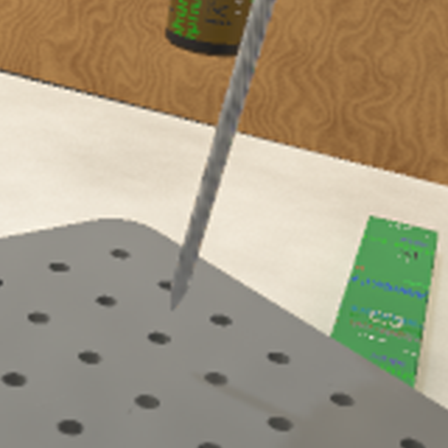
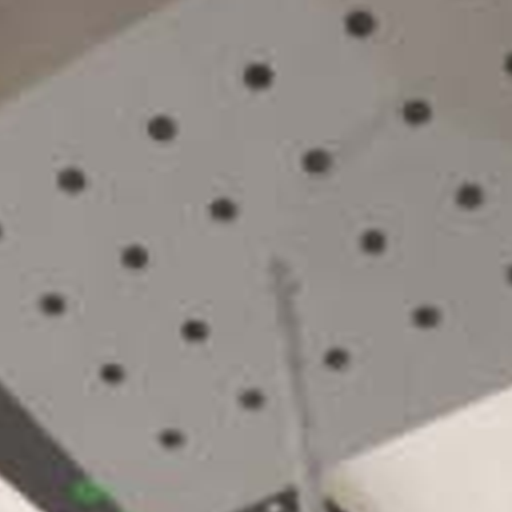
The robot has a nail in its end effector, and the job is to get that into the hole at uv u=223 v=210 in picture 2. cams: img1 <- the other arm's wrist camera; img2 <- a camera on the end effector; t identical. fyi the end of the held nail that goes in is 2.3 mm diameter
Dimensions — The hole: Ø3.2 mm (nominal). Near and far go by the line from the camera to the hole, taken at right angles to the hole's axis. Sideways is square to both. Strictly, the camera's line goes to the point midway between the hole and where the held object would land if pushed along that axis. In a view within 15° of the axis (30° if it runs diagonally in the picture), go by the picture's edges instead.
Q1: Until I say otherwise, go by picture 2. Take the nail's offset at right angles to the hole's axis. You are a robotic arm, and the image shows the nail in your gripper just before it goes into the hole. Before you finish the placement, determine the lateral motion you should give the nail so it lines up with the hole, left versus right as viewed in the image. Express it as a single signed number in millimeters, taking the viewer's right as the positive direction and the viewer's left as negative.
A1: -6.4 mm
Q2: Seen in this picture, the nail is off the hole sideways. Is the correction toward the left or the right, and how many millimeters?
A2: Toward the left, 6.4 mm
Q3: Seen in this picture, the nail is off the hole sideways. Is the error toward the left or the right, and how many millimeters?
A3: Toward the right, 6.4 mm
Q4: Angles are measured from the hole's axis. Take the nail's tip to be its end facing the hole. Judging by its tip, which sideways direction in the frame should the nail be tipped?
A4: Right
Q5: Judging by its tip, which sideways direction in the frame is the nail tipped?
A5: Left
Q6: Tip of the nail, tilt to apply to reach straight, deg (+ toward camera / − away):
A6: 5°
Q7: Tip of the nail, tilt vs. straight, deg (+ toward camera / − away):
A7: -5°
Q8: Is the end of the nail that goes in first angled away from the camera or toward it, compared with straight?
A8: away
